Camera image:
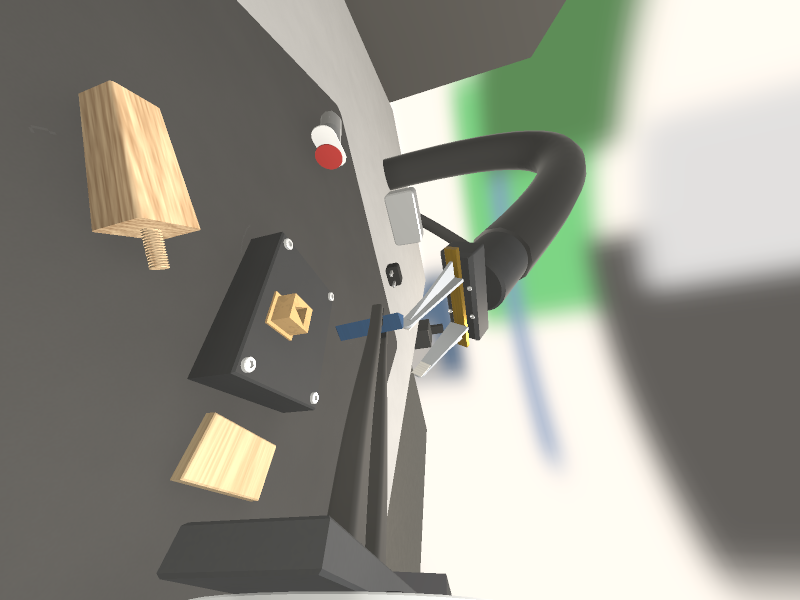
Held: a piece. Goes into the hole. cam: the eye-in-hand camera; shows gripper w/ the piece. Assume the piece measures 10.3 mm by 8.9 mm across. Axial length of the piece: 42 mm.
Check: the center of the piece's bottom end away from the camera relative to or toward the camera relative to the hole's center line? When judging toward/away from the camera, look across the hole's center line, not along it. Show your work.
Tip at (339, 331), hole at (301, 313)
Gap along the axis ≈ 5.7 mm
Pushed straight in, it lands at (331, 333)
Its miss has a component of 25.8 px away from the camera
Scale that way ≈ 0.88 px/mm
Offset = 25.8 / 0.88 = 29.3 mm
Final answer: Away
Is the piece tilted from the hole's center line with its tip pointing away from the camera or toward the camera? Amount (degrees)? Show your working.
If it were straight, the piece would be seen about 65° from end-on
It's seen about 60° from end-on
Its tail end leans 65 - 60 = 5° toward the camera, so its tip points away from the camera
Final answer: Away, 5°
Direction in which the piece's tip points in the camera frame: [-0.94, 0.22, 0.27]
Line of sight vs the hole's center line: 58°
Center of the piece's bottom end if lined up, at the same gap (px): (311, 311)
